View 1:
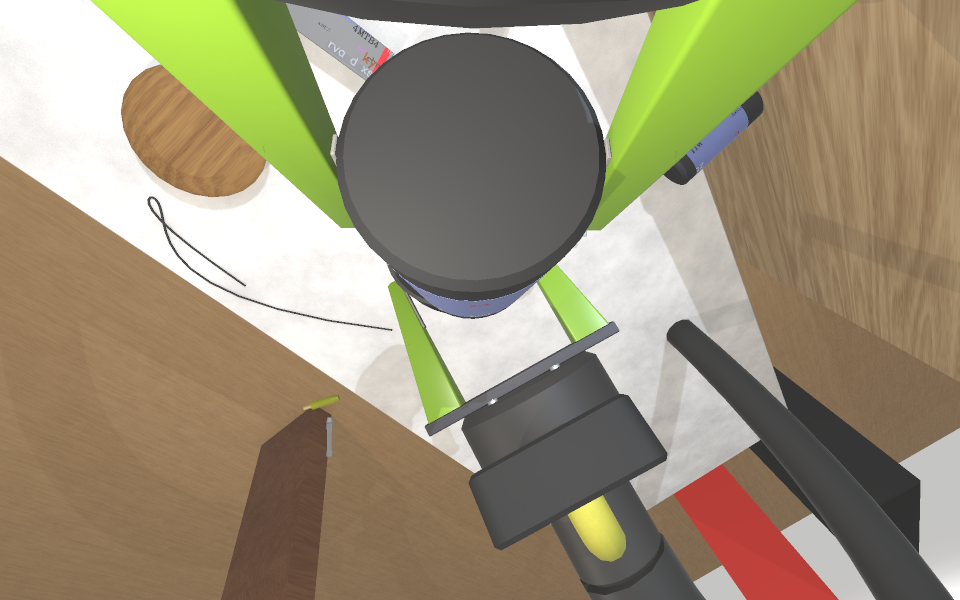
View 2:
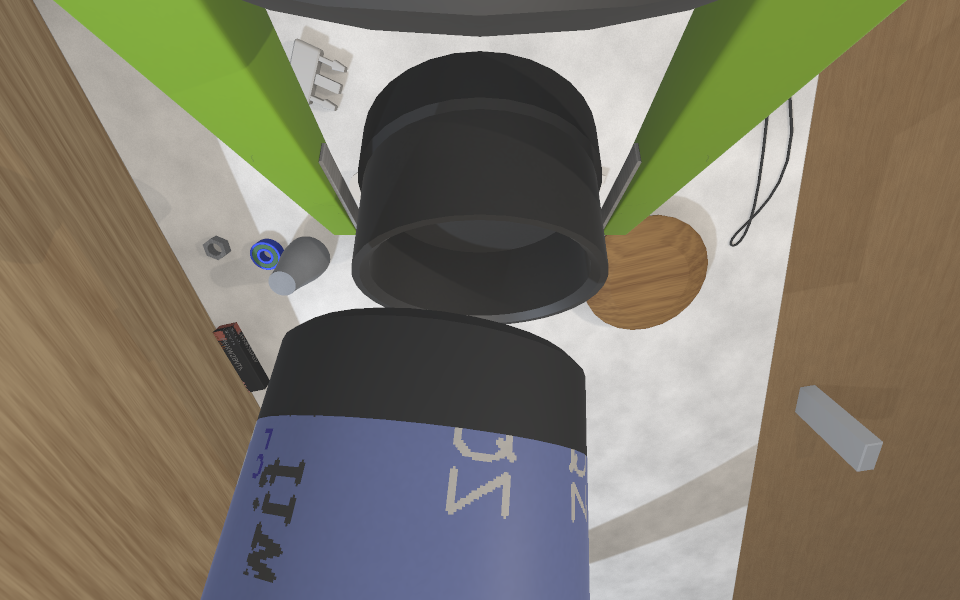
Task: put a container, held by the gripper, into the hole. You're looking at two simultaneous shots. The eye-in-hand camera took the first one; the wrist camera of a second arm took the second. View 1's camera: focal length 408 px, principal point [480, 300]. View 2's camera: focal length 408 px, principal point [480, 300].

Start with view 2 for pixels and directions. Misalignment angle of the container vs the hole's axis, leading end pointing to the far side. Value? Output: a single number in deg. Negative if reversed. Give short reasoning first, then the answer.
Leading end at [438, 362]
30 mm back along its center line: [412, 545]
If it were straight, that would be at [430, 545]
The difference has a component of 1.6 px to the near side
At about 1.23 px/mm, that's 1.6 / 1.23 = 1.3 mm
Its rear end leans asin(1.3 / 30) = 2° that way, so its leading end points to the far side
Final answer: 2

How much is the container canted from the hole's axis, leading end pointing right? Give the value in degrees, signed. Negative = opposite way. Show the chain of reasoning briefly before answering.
Leading end at [438, 362]
30 mm back along its center line: [412, 545]
If it were straight, that would be at [430, 545]
The difference has a component of 17.7 px left
At about 6.31 px/mm, that's 17.7 / 6.31 = 2.8 mm
Its rear end leans asin(2.8 / 30) = 5° that way, so its leading end points right
Final answer: 5

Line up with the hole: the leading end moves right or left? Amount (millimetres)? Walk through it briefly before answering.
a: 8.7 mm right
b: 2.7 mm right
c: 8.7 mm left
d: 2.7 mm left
Leading end at [438, 362], hole at [479, 285]
Gap along the axis ≈ 24.2 mm
Pushed straight in, it lands at [442, 249]
Its miss has a component of 37.8 px left
Scale that way ≈ 4.32 px/mm
Offset = 37.8 / 4.32 = 8.7 mm
Final answer: a

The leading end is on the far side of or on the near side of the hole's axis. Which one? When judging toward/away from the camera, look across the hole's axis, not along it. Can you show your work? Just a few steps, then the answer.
View 2: leading end at [438, 362], hole at [479, 285]
View 1: leading end at [471, 257], hole at [445, 243]
Let g be the gap along the axis, d the offset away from view 2's camera, and s the offset to the right in view 2
s ≈ -8.8 mm
In view 2 it looks 14.5 mm out along the axis: 0.91 g + 0.41 d + 0.02 s = 14.5
In view 1 it looks -11.4 mm out along the axis: 0.28 g + 0.95 d + 0.15 s = -11.4
Solving: g = 24.1 mm, d = -17.7 mm
Final answer: near side

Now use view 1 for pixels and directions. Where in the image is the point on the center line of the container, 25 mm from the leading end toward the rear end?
[471, 243]

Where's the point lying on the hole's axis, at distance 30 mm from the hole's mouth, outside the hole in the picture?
[433, 227]

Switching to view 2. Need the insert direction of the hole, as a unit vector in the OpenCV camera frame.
[0.00, -0.92, 0.38]

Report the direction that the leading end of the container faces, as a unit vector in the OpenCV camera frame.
[0.09, -0.90, 0.42]

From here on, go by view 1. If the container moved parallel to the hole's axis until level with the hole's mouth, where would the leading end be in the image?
[476, 267]

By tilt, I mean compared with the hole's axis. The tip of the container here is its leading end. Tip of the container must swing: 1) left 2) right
2
